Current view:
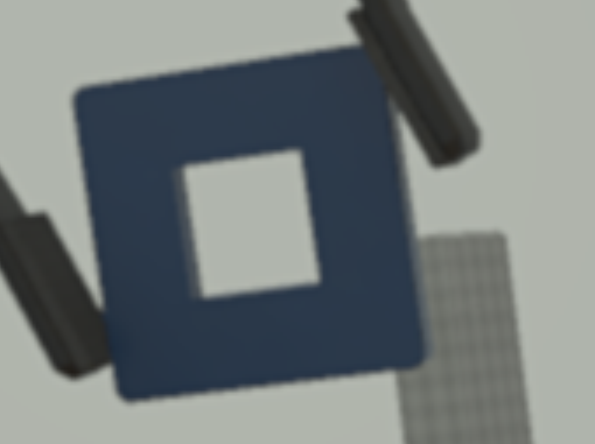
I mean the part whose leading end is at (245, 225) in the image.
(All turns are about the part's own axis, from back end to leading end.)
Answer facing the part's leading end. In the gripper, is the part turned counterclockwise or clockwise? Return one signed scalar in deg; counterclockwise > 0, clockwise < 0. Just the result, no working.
-22
